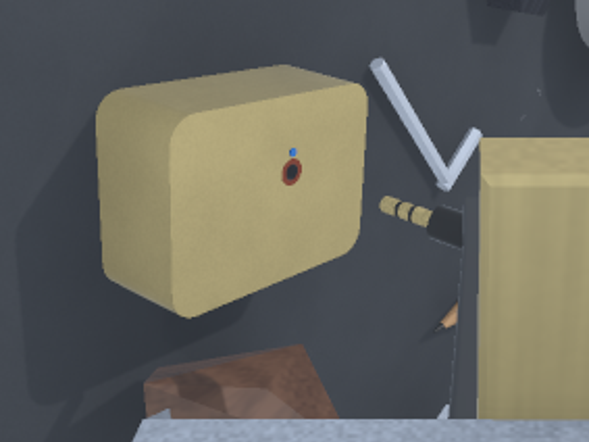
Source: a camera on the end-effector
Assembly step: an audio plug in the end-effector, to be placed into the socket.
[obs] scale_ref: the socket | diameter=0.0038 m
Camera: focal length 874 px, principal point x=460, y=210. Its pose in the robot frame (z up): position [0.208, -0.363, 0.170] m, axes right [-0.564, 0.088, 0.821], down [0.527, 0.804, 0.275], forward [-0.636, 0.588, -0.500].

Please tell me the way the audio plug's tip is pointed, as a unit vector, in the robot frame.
[0.00, 0.00, -1.00]
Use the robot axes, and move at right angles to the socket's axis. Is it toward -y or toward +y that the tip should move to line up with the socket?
+y
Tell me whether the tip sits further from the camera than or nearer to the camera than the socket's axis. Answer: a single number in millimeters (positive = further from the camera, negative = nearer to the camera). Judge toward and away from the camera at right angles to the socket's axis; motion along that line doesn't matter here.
-1
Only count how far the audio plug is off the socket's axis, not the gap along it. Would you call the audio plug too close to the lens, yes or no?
Yes
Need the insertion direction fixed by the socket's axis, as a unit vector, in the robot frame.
[0.00, 0.00, -1.00]
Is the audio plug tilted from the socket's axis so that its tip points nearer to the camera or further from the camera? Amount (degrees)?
0°
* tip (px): x=383, y=203
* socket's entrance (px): x=291, y=172
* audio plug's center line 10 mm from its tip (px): x=421, y=216
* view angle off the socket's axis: 49°
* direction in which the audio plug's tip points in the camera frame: [-0.82, -0.28, 0.50]
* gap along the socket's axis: 27 mm
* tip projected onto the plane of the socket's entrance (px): x=288, y=170
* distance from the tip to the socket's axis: 1 mm
